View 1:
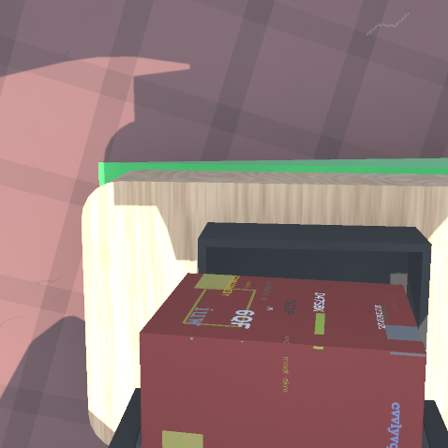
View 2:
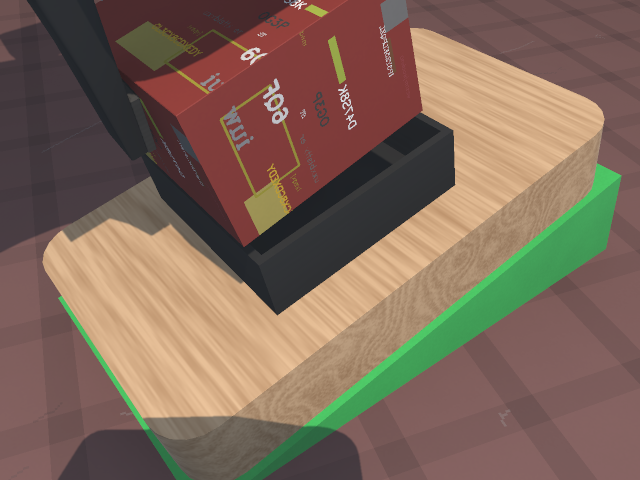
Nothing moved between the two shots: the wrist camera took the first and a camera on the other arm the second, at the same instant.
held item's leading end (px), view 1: (290, 379)
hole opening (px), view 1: (310, 351)
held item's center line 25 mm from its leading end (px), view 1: (281, 437)
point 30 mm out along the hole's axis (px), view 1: (316, 414)
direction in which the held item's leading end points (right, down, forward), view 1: [0.15, -0.14, 0.98]
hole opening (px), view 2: (287, 140)
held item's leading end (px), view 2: (270, 128)
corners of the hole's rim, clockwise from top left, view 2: (148, 149), (306, 56), (441, 131), (261, 255)
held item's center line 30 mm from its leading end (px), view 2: (230, 25)
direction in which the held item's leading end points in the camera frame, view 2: [0.24, 0.63, 0.74]
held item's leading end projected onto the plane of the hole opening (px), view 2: (278, 156)
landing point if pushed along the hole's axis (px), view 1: (290, 362)

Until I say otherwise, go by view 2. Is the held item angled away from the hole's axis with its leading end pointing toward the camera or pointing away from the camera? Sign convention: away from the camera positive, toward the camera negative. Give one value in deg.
+2

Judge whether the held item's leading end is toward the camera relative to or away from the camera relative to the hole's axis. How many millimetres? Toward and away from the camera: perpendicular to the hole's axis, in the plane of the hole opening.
toward, 5.4 mm

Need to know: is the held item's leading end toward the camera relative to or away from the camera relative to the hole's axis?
toward

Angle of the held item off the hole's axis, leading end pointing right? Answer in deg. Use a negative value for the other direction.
+4

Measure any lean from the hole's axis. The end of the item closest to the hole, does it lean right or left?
It leans right.
